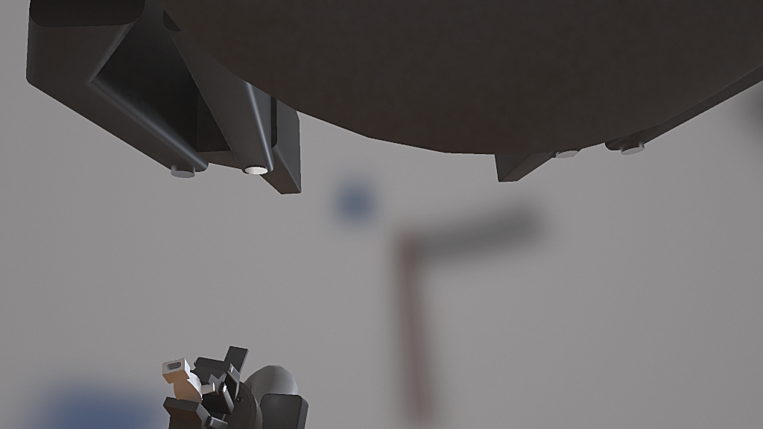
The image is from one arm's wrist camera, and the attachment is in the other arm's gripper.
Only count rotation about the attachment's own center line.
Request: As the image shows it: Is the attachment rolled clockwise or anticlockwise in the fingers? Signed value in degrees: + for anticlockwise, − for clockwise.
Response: 26
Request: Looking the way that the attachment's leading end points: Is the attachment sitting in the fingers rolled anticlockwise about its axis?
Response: No
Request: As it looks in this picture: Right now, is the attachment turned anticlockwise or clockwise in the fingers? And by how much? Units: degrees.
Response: 26° anticlockwise
